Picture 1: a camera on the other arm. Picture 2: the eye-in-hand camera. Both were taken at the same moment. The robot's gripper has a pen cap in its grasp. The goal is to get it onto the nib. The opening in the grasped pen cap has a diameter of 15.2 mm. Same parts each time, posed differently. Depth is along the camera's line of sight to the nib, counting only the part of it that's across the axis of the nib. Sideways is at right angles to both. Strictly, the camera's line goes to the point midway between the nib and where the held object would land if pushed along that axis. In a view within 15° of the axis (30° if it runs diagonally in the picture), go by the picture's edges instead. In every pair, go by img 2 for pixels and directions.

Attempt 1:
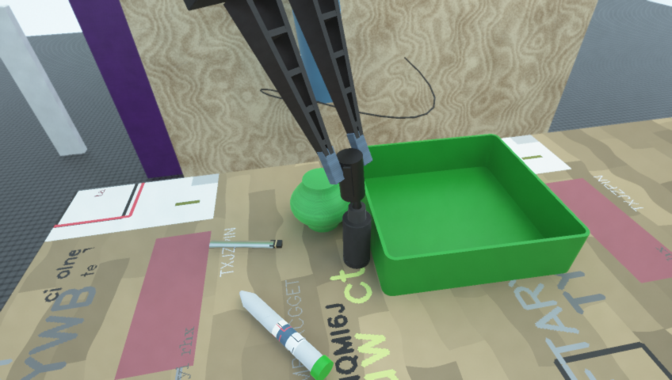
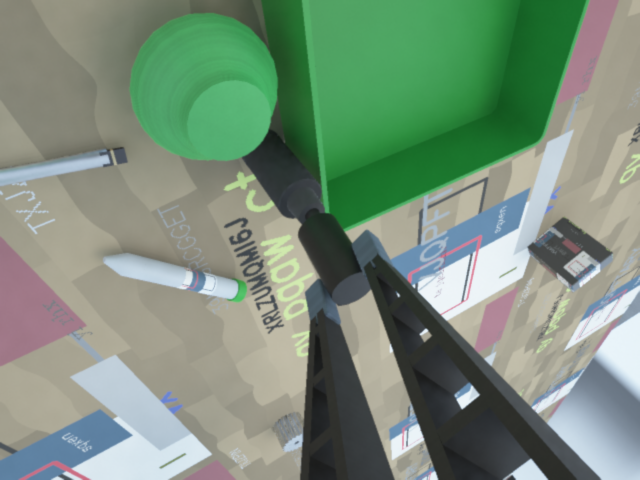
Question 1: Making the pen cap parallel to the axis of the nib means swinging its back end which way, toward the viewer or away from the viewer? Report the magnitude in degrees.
0.2° toward
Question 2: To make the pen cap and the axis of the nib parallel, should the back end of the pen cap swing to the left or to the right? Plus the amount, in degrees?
4.6° right
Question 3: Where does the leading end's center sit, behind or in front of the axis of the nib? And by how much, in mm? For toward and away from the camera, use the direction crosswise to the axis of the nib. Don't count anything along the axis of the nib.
2.5 mm in front
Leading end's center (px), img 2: [317, 228]
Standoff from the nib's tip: 2.9 mm

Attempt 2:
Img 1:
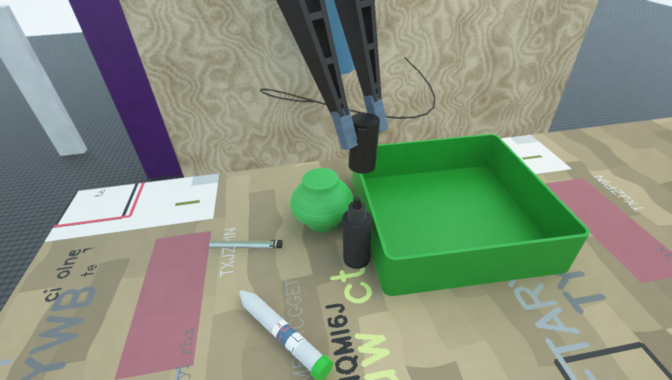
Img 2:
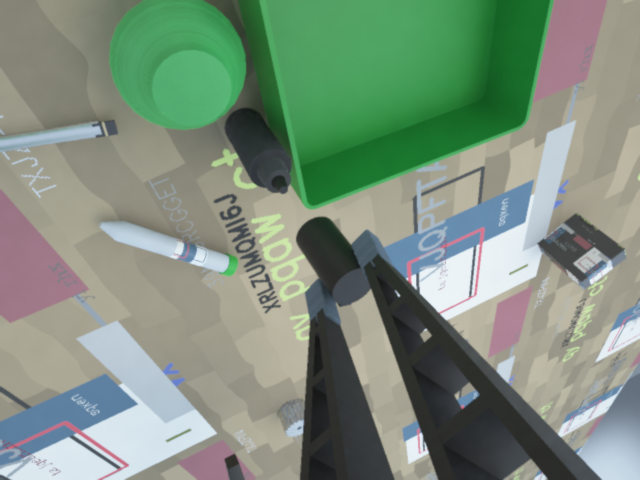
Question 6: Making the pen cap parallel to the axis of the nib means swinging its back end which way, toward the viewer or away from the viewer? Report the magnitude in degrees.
0.2° away
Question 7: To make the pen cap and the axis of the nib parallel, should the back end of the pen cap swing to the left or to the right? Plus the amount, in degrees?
2.7° left
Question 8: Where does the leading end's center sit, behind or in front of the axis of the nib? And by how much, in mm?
3.8 mm behind
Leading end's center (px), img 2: [315, 233]
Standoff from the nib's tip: 30.0 mm

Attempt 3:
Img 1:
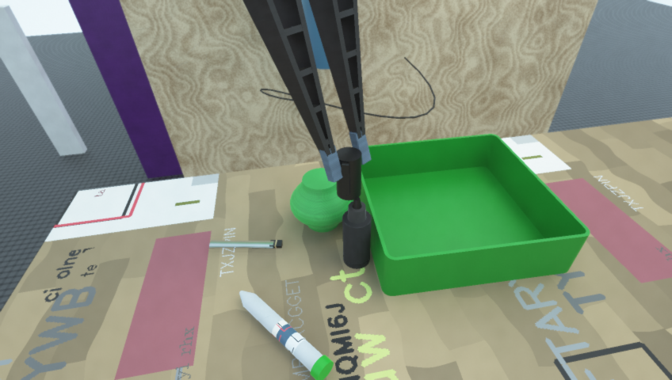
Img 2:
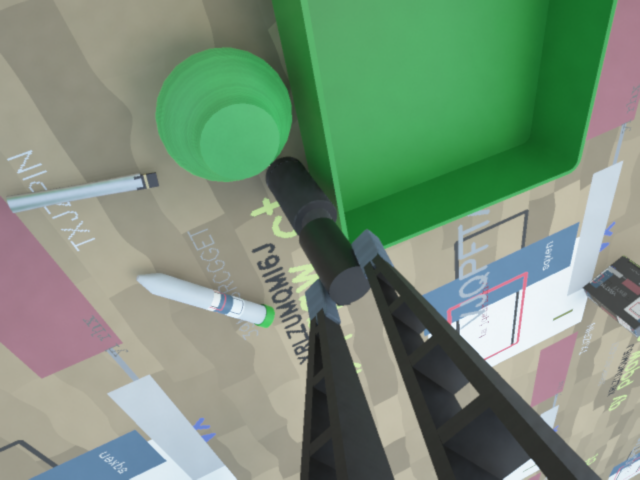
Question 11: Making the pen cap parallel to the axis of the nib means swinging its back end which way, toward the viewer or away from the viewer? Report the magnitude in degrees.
0.0°
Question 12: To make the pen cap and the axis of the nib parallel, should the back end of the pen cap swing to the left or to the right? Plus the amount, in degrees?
0.0°
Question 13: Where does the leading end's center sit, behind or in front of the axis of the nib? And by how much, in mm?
8.2 mm in front
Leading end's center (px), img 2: [318, 235]
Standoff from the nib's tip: 0.2 mm

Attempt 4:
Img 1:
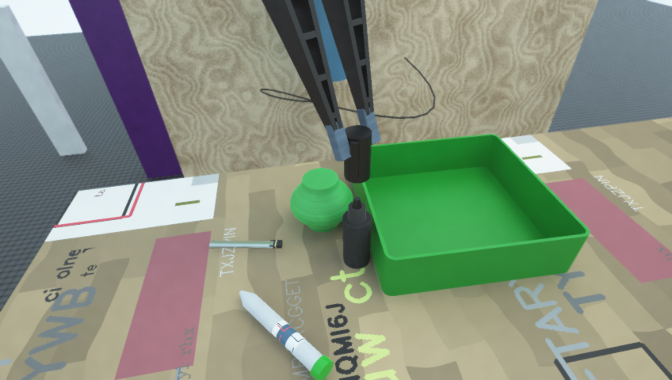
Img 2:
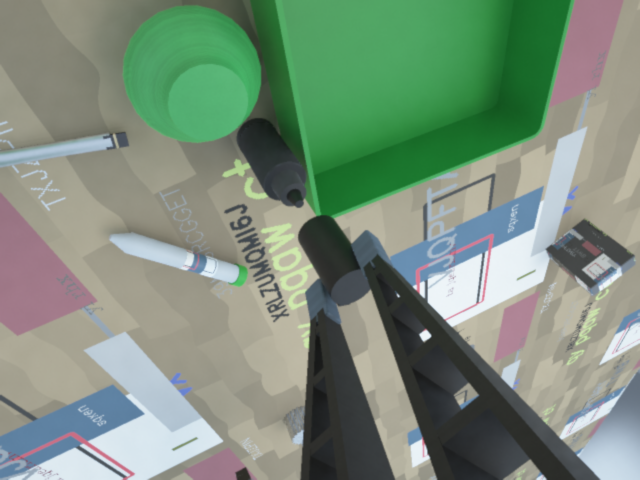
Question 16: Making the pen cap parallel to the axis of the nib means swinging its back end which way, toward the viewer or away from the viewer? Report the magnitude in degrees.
0.0°
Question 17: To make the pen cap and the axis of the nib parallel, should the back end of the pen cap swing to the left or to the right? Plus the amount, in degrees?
0.0°
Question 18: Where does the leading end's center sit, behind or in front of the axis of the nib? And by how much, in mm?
0.0 mm
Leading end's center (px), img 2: [317, 231]
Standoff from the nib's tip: 20.1 mm
